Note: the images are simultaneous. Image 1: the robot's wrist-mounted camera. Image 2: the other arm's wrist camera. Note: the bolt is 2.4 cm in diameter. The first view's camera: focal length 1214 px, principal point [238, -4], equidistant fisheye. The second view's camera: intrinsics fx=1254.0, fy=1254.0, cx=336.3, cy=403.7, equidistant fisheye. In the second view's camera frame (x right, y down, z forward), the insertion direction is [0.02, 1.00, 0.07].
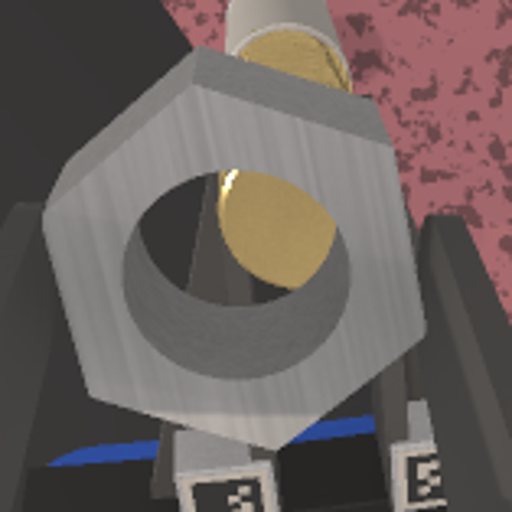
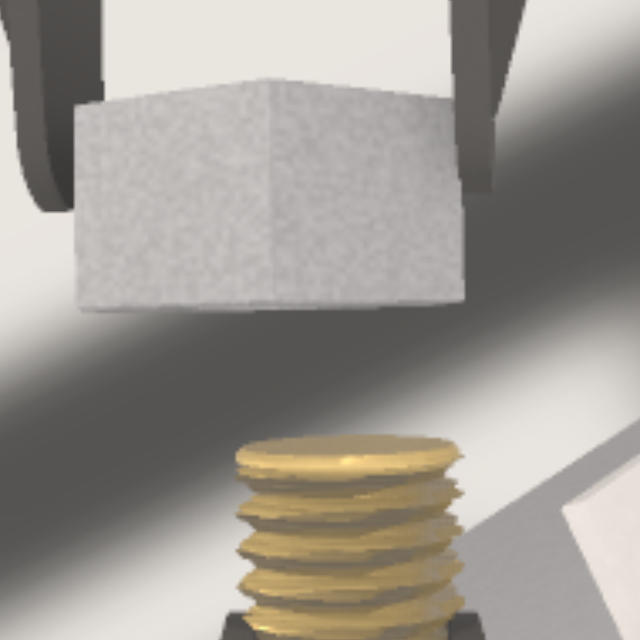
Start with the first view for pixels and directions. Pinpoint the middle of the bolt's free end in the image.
[303, 213]
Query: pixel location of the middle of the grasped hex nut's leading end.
[237, 215]
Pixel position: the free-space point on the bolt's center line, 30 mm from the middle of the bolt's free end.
[315, 302]
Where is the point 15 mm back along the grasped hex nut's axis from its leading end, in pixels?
[236, 260]
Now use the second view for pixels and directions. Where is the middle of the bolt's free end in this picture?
[348, 444]
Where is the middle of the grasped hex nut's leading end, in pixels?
[269, 307]
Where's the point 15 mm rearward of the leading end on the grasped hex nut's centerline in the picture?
[266, 168]
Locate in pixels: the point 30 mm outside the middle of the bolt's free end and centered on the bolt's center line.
[342, 152]
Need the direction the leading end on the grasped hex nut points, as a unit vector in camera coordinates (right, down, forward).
[0.02, 1.00, 0.06]
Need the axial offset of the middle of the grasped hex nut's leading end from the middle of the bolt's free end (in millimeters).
14
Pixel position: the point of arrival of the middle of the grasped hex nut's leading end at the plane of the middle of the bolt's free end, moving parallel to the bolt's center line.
[272, 440]
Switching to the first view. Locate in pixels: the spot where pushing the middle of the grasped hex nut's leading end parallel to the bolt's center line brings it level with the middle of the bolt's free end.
[238, 180]
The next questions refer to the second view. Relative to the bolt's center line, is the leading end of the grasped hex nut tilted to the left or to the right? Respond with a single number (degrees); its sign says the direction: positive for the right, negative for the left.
0
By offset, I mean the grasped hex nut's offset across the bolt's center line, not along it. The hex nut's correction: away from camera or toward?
Toward the camera.
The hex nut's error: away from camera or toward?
Away from the camera.
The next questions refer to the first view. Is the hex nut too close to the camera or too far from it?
Too close
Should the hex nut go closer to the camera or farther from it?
Farther
